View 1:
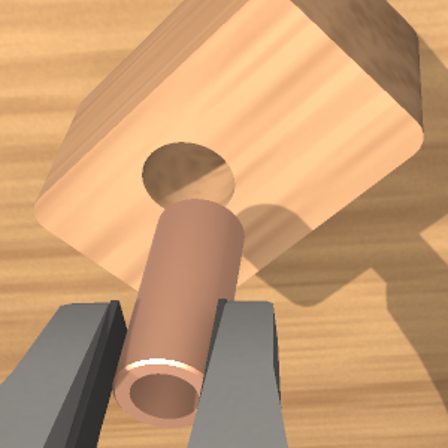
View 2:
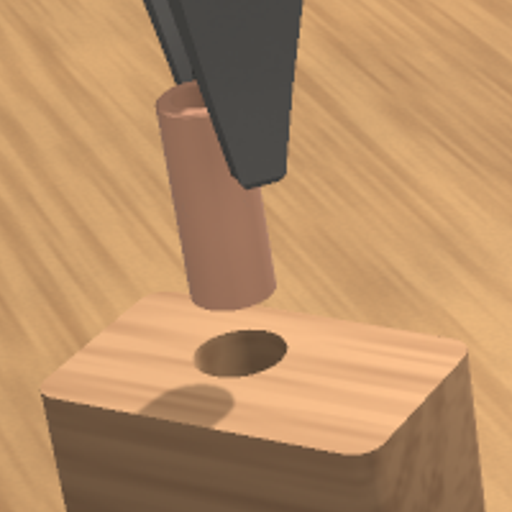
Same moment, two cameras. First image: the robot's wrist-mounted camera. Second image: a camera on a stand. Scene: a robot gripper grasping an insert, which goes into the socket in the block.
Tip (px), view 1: [200, 233]
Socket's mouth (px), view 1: [188, 180]
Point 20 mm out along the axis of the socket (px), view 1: [159, 295]
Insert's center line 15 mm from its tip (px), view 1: [179, 329]
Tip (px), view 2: [233, 290]
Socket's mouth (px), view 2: [240, 353]
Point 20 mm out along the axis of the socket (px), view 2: [214, 197]
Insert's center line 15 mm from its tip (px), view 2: [212, 170]
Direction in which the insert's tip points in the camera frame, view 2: [0.08, 0.86, 0.50]
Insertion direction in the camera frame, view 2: [0.07, 0.87, 0.50]
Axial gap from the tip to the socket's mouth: 9.7 mm
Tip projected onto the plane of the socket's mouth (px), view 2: [245, 364]
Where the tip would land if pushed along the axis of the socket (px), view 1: [212, 181]
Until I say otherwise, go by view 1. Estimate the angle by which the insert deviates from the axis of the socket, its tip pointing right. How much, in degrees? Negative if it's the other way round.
-0.2
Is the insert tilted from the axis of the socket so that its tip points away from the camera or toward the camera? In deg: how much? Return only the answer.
0.5° toward
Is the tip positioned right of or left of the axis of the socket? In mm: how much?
2.7 mm right
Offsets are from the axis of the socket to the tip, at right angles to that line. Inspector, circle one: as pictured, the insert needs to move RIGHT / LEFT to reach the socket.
Left
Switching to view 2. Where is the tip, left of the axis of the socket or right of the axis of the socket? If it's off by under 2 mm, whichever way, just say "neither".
neither
